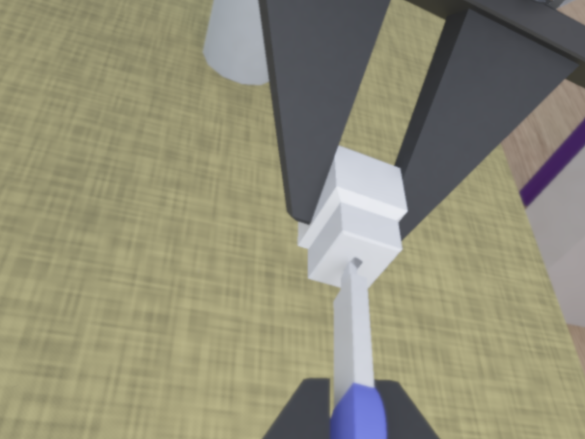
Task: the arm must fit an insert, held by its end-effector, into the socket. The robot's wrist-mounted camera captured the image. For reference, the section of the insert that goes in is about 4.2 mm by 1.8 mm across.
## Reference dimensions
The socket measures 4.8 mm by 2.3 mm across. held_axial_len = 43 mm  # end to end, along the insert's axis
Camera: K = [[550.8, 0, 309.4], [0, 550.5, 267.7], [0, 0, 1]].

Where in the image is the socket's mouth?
(353, 265)

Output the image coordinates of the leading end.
(349, 264)

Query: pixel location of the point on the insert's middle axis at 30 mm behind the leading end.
(353, 400)

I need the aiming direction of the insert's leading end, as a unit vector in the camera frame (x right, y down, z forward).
[0.03, -0.66, 0.75]

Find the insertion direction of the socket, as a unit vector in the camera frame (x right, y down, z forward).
[-0.01, -0.77, 0.64]

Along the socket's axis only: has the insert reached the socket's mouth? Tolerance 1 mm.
yes

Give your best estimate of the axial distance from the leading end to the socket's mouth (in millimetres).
0.3 mm

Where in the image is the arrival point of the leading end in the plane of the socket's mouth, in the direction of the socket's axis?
(348, 263)

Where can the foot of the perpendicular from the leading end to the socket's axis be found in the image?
(353, 266)

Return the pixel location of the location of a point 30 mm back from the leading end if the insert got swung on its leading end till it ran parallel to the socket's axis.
(359, 416)

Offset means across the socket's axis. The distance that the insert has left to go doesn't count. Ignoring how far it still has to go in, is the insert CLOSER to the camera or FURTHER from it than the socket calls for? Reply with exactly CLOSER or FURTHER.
CLOSER

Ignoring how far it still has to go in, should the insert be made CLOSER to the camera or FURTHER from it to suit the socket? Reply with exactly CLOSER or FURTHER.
FURTHER

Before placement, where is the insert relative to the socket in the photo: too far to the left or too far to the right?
It's too far to the left.

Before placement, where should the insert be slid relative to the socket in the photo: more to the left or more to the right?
It should be slid more to the right.

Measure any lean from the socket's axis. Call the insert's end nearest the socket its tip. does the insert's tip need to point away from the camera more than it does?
no

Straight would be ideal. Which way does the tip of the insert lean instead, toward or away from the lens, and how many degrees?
Away from the lens, 9°

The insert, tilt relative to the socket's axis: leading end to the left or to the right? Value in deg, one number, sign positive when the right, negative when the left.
1
